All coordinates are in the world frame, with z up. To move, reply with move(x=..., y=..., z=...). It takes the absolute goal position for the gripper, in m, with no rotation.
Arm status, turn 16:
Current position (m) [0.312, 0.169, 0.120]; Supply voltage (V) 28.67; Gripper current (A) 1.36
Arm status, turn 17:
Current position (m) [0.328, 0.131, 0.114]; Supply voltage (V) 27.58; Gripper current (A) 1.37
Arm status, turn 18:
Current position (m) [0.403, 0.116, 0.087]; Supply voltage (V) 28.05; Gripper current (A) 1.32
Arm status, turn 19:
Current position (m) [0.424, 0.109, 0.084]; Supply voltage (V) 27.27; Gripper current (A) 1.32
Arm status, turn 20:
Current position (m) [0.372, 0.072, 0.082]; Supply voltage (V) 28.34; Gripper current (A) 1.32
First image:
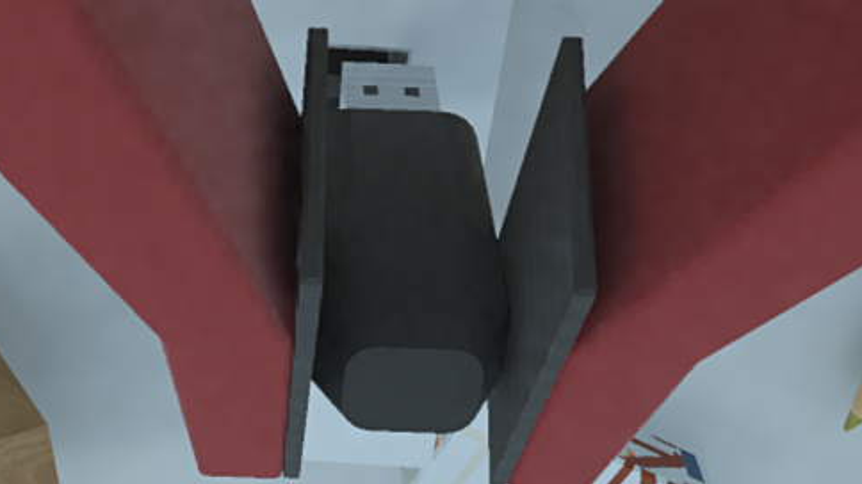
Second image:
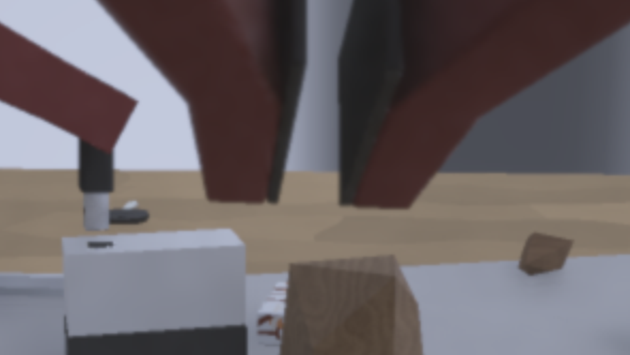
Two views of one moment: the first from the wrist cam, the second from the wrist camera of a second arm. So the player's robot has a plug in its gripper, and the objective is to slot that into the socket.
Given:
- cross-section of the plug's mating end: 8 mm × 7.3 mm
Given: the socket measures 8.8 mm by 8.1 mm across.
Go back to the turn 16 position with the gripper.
move(x=0.312, y=0.169, z=0.120)
